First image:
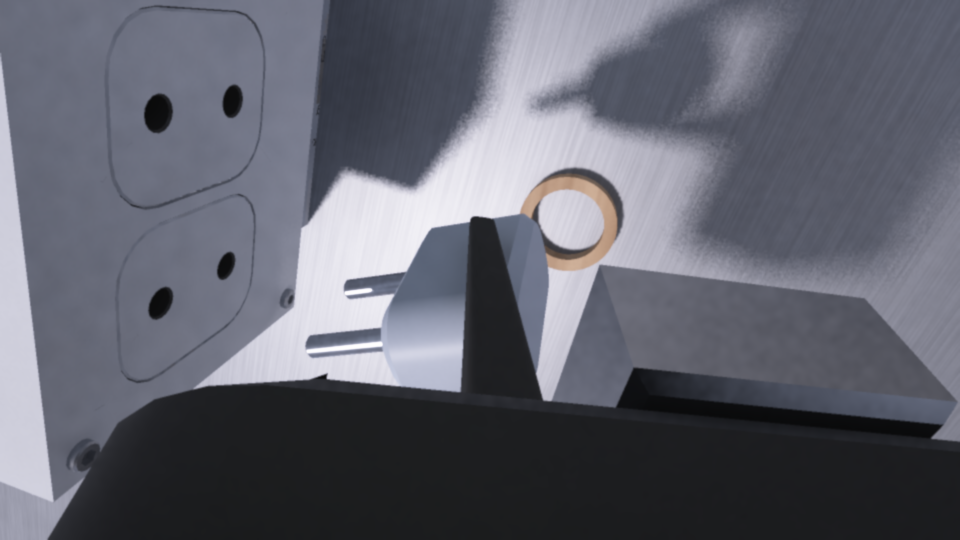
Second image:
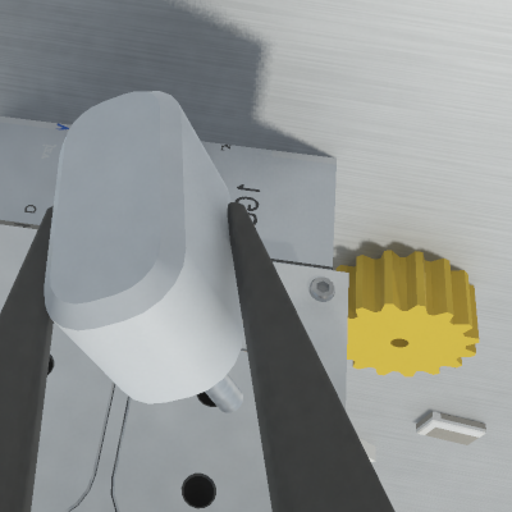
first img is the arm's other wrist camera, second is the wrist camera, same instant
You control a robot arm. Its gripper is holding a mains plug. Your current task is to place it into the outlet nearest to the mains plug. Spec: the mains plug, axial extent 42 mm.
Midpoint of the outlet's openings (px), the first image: [196, 283]
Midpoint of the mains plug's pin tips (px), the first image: [330, 316]
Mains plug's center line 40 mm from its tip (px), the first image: [524, 293]
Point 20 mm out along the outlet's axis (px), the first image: [289, 313]
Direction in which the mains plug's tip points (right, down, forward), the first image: [-0.95, 0.13, 0.28]
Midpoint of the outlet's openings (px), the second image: [205, 439]
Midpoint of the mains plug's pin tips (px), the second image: [227, 348]
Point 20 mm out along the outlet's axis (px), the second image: [211, 394]
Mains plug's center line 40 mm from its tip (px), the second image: [115, 196]
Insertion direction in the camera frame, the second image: [0.00, 0.61, 0.79]
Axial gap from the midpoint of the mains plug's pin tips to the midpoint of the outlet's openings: 25.9 mm
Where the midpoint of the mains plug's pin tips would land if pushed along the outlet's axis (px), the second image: [217, 411]
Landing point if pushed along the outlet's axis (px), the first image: [214, 279]
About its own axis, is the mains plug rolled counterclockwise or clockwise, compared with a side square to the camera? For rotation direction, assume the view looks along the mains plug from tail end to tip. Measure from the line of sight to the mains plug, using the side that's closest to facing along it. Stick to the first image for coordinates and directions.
Counterclockwise
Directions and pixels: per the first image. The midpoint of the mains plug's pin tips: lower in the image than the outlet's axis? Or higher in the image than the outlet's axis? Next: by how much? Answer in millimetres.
Higher, 1.9 mm
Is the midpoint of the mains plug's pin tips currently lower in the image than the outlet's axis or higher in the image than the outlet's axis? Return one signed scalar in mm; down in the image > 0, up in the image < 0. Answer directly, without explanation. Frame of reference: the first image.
-1.9
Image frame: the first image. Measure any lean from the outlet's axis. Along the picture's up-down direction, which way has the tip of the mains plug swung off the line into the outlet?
Downward
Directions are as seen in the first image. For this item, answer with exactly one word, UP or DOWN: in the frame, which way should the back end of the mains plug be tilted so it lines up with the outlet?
DOWN
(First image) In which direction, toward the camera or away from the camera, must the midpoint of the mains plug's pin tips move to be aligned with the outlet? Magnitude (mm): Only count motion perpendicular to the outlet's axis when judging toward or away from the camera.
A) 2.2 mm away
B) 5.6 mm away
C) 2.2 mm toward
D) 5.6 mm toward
D
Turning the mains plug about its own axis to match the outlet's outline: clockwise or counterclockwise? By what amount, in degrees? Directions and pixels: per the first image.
Clockwise, 11 degrees
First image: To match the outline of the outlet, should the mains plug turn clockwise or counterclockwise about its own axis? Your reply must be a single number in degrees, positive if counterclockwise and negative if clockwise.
-11
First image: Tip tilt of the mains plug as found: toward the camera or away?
As found, the tip is tilted 14° away from the camera.
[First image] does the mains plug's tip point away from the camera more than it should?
yes
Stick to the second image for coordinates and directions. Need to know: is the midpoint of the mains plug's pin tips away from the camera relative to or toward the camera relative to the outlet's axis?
Away
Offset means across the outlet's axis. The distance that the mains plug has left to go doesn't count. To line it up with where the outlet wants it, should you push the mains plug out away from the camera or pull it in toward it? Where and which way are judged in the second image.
Pull in
